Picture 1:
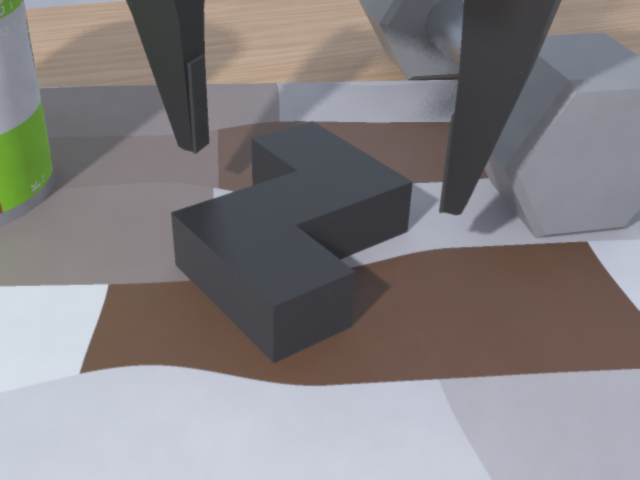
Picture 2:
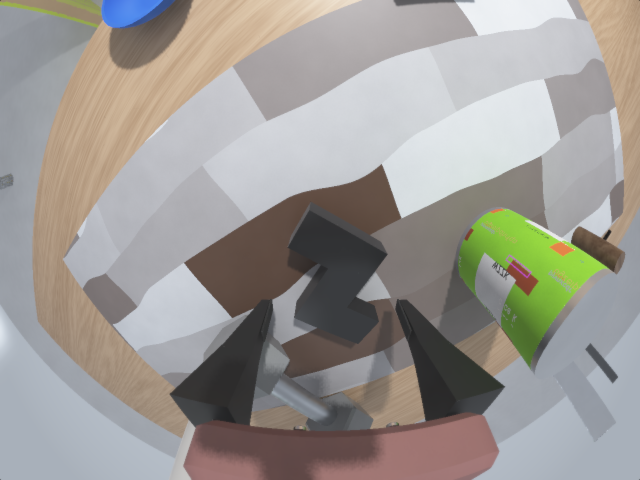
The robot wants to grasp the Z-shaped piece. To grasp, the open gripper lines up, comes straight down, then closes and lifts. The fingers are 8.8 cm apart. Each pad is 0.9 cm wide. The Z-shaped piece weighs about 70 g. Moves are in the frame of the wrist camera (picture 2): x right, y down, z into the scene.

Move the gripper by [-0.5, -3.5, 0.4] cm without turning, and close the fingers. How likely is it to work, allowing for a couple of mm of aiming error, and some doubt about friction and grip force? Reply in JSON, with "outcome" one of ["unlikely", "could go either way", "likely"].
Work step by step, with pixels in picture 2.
Open fingertips: [266, 254] and [390, 255]
Their height above the table: 0.5 cm
Way in: clear.
The fingers overlap it by 1.5 cm from their tips.
Width at the pads: 4.1 cm
Once gripped, the pads press on it about 25° from head-on.
Weight: about 70 g
Center of mass: [337, 281], 1.9 cm horizontally from the middle of where it's gripped
The pads can hold that.
Answer: {"outcome": "likely"}

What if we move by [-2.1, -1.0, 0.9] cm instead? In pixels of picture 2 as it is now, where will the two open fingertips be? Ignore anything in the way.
[247, 287] and [365, 289]

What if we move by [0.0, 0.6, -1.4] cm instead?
[269, 317] and [401, 317]
